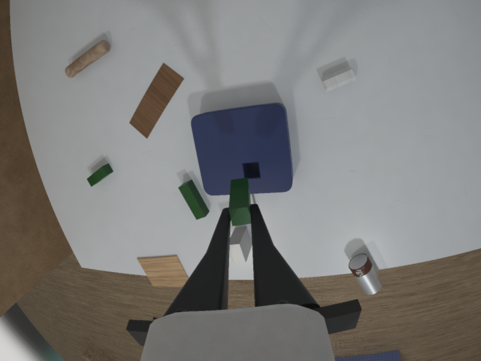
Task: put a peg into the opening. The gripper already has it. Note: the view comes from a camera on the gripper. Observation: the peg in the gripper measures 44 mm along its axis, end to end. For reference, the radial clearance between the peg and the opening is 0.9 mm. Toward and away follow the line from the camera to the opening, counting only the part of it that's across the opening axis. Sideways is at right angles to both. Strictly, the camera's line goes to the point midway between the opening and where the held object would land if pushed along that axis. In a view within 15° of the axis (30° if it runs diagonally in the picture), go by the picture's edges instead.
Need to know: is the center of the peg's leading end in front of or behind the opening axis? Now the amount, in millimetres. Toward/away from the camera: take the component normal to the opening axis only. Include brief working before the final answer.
Tip at [240, 186], opening at [251, 170]
Gap along the axis ≈ 42.5 mm
Pushed straight in, it lands at [250, 169]
Its miss has a component of 1.0 px toward the viewer
Scale that way ≈ 0.97 px/mm
Offset = 1.0 / 0.97 = 1.0 mm
Final answer: 1.0 mm in front

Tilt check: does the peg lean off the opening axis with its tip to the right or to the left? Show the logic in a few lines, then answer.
Tip at [240, 186]
30 mm back along its center line: [240, 205]
If it were straight, that would be at [230, 202]
The difference has a component of 10.4 px to the right
At about 1.43 px/mm, that's 10.4 / 1.43 = 7.3 mm
Its back end leans asin(7.3 / 30) = 14° that way, so its tip points to the left
Final answer: Left

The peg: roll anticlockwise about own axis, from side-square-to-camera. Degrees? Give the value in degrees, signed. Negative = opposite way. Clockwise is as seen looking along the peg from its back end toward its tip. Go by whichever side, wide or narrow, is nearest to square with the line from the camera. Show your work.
Across its tip, its midline runs from [232, 187] to [248, 184]
Square to the camera, that would run from [232, 186] to [248, 186]
So it's rolled about 9° anticlockwise
Final answer: 9

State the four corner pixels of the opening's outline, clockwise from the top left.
[242, 163], [258, 162], [260, 177], [244, 178]

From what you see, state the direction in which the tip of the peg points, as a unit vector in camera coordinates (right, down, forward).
[0.00, -0.44, 0.90]

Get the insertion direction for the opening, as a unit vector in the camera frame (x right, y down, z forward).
[0.23, -0.36, 0.91]

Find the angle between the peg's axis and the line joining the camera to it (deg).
27
